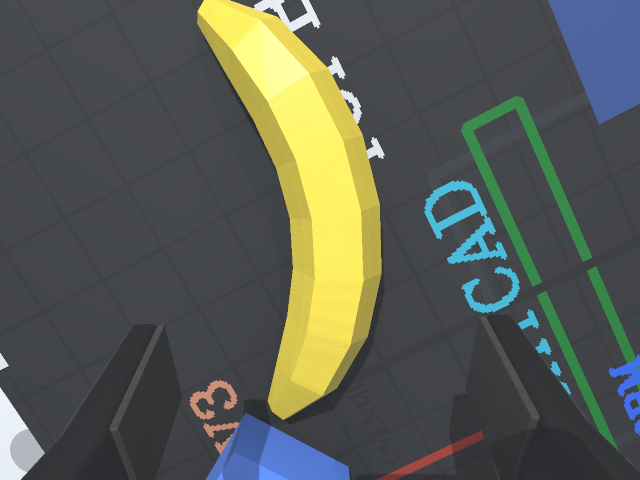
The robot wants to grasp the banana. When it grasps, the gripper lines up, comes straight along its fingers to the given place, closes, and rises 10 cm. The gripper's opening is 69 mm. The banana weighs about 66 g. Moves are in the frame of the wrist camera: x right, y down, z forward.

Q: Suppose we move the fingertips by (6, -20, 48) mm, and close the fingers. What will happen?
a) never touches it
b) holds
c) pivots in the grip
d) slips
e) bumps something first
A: b

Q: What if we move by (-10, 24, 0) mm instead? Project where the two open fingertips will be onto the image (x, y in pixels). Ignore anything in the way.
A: (132, 466) and (429, 458)

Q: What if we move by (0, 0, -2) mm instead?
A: (170, 364) and (473, 356)

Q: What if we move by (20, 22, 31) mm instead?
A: (274, 408) and (502, 401)

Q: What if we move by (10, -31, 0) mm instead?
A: (216, 227) and (513, 219)
